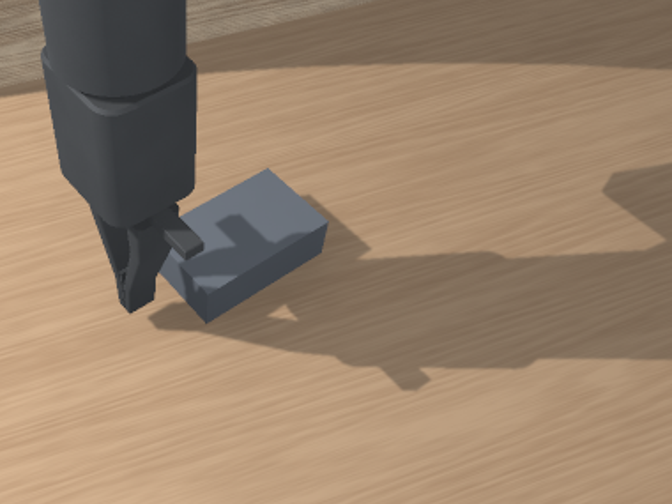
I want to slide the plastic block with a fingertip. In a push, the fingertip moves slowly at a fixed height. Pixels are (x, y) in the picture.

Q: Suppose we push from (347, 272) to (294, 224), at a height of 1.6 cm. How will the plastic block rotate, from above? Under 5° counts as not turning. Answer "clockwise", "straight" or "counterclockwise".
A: counterclockwise
